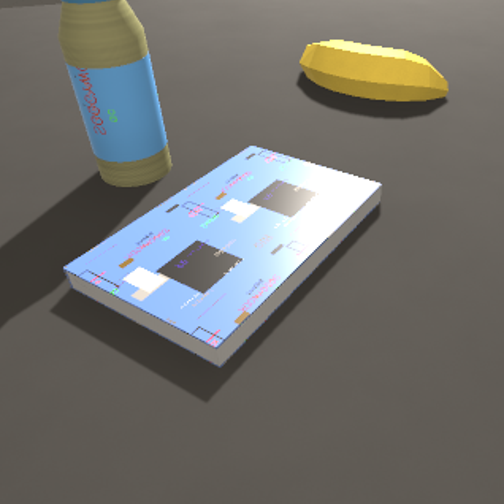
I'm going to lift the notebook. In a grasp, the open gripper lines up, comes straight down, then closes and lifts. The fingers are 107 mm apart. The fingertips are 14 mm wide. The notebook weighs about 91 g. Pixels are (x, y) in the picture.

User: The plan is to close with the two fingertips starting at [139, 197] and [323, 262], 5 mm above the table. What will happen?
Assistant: It's held firmly, and lifts cleanly.
